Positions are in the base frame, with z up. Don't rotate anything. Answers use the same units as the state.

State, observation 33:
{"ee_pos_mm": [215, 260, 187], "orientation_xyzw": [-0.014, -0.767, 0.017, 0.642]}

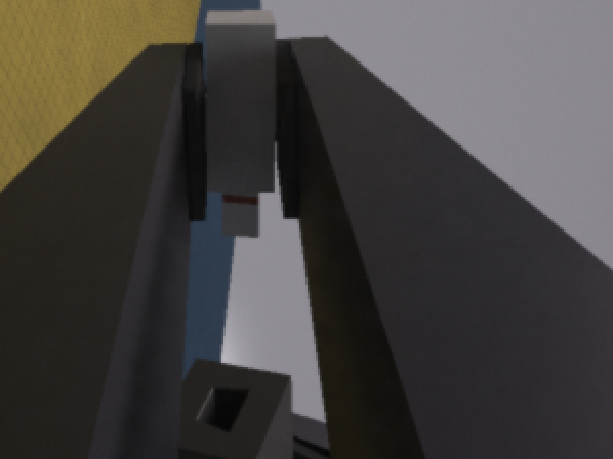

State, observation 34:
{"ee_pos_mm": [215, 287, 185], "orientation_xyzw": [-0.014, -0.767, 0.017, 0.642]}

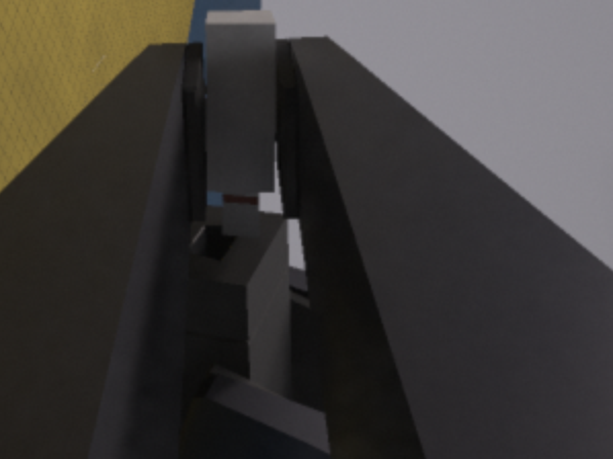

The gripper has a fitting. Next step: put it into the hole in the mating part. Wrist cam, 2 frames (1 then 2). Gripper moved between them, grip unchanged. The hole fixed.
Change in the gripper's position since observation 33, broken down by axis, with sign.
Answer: [0, 27, -2]
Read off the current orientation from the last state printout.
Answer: [-0.014, -0.767, 0.017, 0.642]
